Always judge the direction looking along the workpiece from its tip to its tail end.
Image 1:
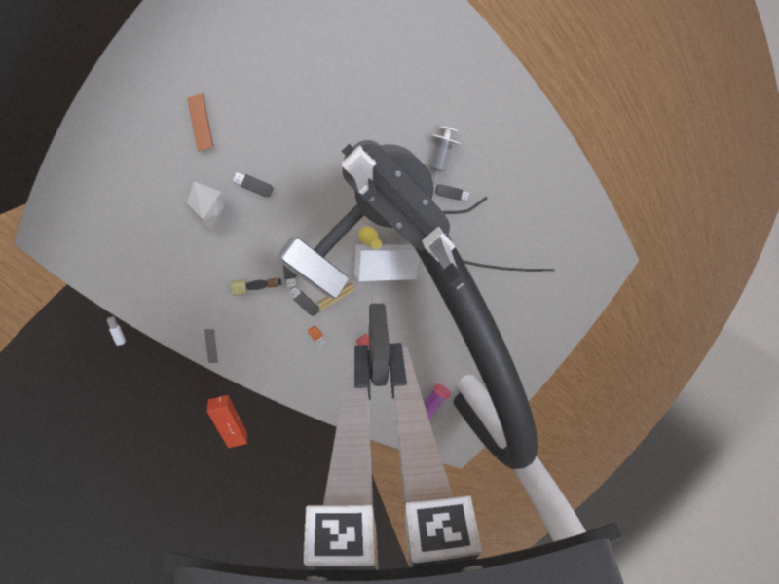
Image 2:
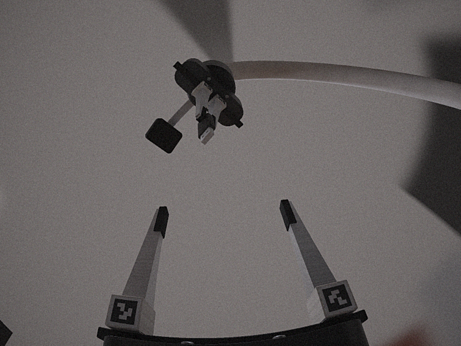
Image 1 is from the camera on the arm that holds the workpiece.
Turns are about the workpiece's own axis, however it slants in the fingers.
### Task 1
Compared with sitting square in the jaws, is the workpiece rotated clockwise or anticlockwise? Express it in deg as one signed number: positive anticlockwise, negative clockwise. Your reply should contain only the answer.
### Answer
4
